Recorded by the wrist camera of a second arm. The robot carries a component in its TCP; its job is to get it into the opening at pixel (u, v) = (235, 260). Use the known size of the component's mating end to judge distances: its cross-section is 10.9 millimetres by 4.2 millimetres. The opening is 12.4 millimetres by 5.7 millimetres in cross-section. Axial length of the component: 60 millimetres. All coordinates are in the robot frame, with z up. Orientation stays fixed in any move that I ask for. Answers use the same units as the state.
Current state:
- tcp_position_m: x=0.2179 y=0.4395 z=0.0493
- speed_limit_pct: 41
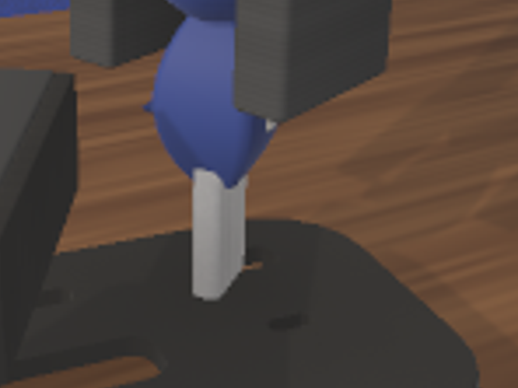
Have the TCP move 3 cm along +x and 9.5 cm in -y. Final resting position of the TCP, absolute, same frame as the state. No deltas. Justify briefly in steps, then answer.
Now at x=0.2179 y=0.4395 z=0.0493
Move by x=0.0300 y=-0.0950 z=0.0000
x: 0.2179 + 0.0300 = 0.2479
y: 0.4395 - 0.0950 = 0.3445
z: 0.0493 + 0.0000 = 0.0493
Answer: x=0.2479 y=0.3445 z=0.0493
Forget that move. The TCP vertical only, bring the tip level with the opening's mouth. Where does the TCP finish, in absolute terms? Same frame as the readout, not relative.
x=0.2179 y=0.4395 z=0.0490
